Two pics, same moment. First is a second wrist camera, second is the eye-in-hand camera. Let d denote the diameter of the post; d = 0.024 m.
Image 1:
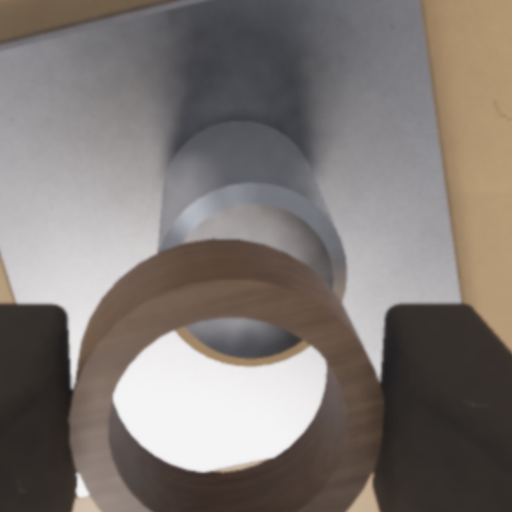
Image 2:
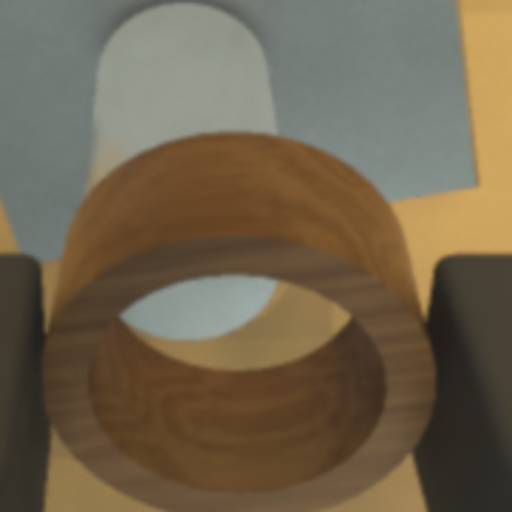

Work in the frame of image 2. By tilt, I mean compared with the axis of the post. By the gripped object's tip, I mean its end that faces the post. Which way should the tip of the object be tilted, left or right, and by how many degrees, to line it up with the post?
Left, 2 degrees
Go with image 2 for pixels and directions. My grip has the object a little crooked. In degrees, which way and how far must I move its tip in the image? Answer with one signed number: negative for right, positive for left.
2°
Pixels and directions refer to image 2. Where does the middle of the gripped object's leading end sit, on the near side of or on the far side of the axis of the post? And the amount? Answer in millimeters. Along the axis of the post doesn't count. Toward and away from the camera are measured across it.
near side, 7.8 mm
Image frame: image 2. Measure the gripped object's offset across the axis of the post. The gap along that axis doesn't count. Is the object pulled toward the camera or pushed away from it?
pulled
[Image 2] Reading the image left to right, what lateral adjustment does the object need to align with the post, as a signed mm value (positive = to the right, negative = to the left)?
-4.8 mm
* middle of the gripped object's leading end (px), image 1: (218, 376)
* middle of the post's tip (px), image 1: (252, 283)
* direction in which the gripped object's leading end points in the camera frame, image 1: [-0.06, -0.44, 0.90]
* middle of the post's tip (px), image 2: (186, 270)
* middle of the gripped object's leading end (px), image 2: (234, 274)
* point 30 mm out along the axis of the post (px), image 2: (192, 502)
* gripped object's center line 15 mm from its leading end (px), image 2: (235, 390)
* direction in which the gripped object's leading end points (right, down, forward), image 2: [0.06, -0.48, 0.87]
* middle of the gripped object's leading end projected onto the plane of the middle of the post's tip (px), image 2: (229, 211)
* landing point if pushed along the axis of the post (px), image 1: (217, 345)
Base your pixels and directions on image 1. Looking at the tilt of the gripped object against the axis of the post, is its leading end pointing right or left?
left
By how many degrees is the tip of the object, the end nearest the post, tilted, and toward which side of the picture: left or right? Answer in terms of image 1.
2° to the left
